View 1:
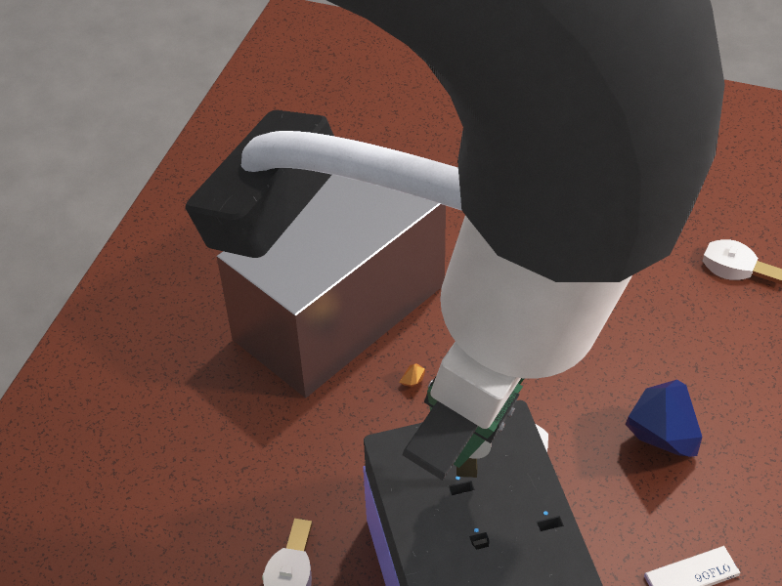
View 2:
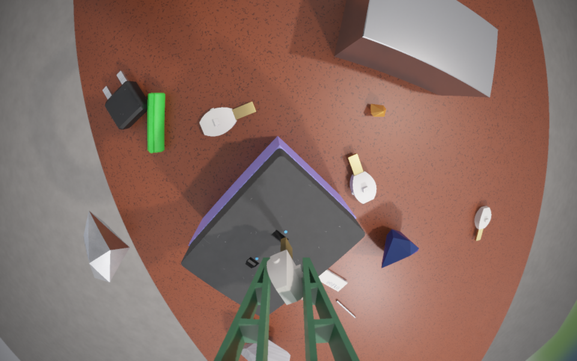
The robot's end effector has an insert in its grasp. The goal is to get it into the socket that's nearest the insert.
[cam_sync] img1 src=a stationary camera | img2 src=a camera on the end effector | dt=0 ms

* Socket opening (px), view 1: [461, 488]
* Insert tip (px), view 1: [467, 473]
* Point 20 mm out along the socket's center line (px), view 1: [462, 464]
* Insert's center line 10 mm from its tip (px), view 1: [466, 462]
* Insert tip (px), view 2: [286, 243]
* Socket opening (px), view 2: [279, 237]
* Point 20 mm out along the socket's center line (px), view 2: [281, 253]
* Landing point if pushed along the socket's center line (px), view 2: [285, 237]
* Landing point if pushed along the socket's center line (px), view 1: [466, 482]
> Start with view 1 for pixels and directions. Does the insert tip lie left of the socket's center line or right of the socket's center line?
Right
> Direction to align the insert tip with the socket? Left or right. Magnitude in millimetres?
2 mm left
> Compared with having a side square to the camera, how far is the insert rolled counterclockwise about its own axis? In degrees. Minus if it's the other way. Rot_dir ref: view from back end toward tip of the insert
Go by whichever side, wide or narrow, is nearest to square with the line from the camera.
-5.7
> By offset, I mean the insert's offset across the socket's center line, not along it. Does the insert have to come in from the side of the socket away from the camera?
Yes
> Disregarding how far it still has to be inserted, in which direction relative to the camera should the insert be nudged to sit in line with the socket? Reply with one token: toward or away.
toward
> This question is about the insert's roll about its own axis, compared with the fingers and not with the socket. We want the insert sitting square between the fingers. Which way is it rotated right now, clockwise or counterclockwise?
Right now it's rotated counterclockwise, by 25.7°.
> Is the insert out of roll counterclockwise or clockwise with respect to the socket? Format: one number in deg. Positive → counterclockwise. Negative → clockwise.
-20.7
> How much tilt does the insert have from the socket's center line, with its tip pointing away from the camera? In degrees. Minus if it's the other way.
2.6
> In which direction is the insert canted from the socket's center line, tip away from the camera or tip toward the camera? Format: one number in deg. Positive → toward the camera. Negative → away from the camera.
-2.6
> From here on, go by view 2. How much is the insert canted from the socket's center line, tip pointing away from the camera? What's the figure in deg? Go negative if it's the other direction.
1.4
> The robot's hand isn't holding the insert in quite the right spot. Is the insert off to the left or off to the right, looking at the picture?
It's off to the right.
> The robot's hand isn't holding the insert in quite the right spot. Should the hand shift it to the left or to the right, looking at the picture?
It should shift it to the left.
